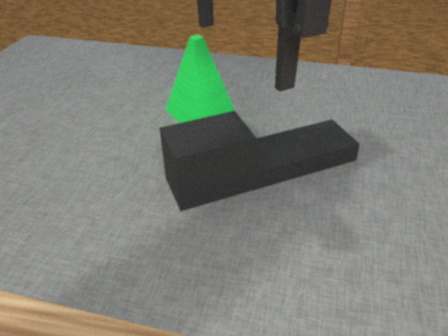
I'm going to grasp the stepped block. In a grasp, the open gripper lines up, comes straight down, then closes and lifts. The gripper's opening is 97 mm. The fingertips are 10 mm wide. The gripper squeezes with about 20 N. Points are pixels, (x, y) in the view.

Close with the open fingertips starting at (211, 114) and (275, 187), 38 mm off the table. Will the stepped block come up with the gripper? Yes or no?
Yes
